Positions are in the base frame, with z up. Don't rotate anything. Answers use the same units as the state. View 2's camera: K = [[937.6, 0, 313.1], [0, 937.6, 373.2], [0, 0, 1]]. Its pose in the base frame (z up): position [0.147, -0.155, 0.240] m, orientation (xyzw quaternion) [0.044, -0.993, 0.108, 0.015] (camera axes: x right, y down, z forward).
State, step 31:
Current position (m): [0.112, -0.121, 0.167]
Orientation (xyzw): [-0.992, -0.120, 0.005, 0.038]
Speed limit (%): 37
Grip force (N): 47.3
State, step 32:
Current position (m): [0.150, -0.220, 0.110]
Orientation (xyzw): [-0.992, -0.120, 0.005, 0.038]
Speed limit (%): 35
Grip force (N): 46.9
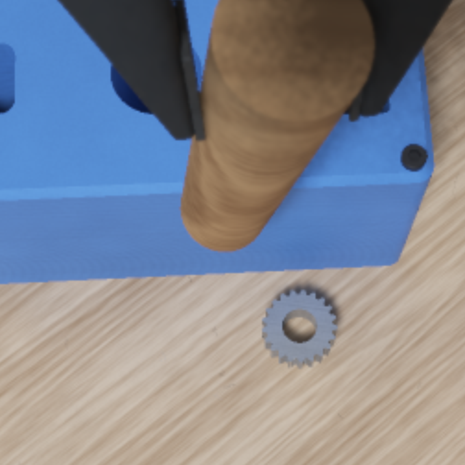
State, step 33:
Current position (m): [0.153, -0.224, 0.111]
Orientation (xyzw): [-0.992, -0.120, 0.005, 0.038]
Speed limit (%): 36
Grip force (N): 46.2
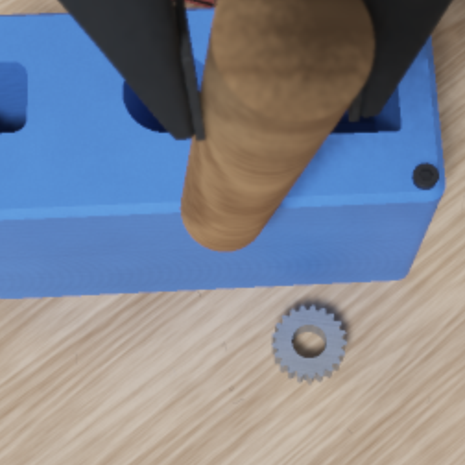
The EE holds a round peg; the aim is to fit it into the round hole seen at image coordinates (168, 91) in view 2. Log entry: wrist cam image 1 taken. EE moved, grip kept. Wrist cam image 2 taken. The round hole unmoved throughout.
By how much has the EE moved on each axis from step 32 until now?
[0.003, -0.004, 0.001]

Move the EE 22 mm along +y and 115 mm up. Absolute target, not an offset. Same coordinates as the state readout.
[0.153, -0.202, 0.226]
